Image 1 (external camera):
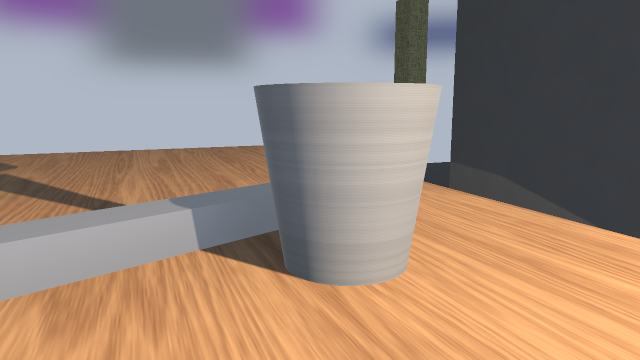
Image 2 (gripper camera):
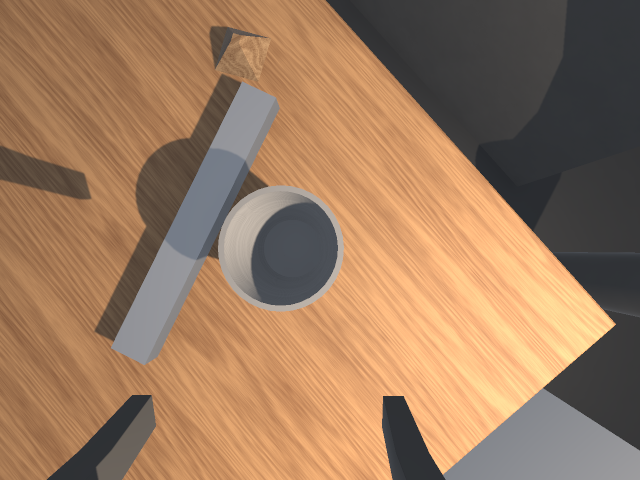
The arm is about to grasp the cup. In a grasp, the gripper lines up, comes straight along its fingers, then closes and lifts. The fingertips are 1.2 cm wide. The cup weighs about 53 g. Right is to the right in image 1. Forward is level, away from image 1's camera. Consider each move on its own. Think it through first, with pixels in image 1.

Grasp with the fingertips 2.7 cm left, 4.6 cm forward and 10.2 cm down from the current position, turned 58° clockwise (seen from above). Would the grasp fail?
Open fingertips: [247, 107] and [266, 108]
Their height above the table: 6.6 cm
Way in: clear.
The fingers overlap it by 0.8 cm from their tips.
They meet a corner or a slope.
That's too steep for friction to hold.
Answer: Yes.

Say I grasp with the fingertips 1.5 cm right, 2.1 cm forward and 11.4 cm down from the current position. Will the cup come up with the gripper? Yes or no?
Open fingertips: [268, 140] and [485, 146]
Their height above the table: 5.4 cm
Way in: a finger hits the cup at [266, 85].
Answer: No
